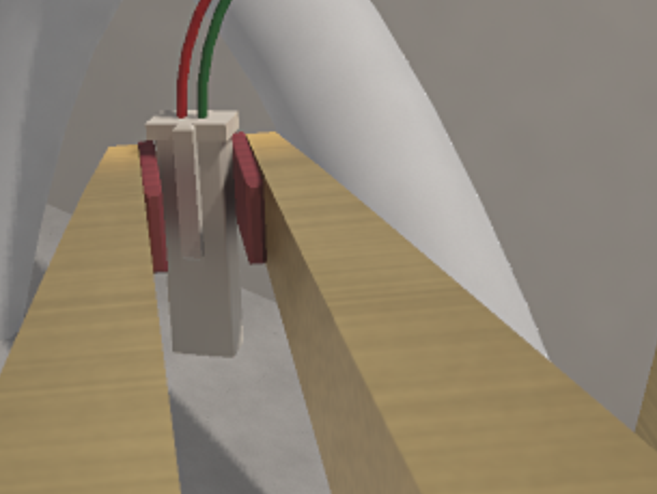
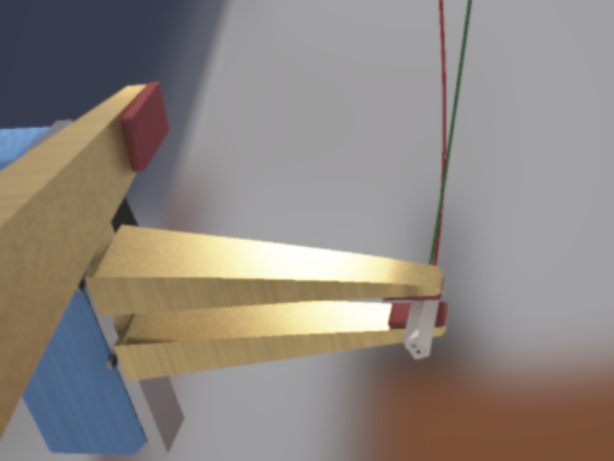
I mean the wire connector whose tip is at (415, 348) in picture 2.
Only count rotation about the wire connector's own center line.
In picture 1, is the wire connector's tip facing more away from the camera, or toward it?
away
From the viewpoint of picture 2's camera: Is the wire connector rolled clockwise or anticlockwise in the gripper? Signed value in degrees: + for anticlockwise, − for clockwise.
21.1
